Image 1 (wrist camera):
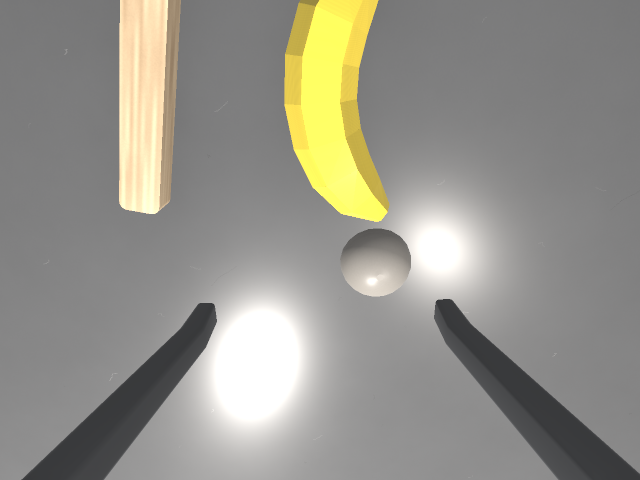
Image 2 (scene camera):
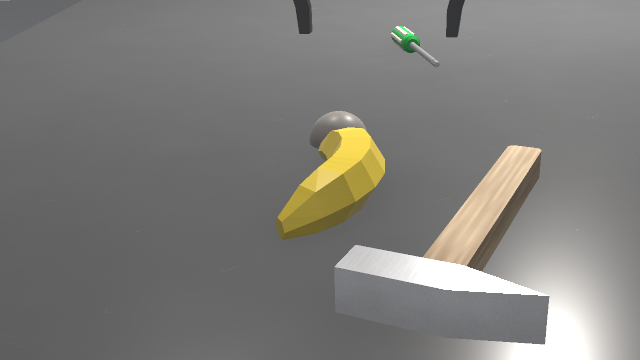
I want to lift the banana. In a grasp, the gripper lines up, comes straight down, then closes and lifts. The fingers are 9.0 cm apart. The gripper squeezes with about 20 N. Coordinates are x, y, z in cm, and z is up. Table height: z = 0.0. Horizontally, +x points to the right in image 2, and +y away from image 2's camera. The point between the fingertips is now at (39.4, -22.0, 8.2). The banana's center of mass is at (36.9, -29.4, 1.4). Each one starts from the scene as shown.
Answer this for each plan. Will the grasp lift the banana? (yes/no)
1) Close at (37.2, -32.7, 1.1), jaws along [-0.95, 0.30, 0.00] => yes
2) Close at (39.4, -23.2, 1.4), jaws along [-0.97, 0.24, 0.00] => no
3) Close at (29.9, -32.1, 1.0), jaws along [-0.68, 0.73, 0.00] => no
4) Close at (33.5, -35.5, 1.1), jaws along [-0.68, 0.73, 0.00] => no
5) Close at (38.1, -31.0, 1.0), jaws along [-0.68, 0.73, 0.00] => yes
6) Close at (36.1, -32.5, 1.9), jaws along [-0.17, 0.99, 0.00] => no
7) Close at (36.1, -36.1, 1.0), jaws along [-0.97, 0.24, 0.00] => no
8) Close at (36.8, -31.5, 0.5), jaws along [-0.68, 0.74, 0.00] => yes
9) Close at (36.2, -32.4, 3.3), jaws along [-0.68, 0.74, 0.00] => no
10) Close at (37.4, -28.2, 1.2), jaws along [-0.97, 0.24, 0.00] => yes
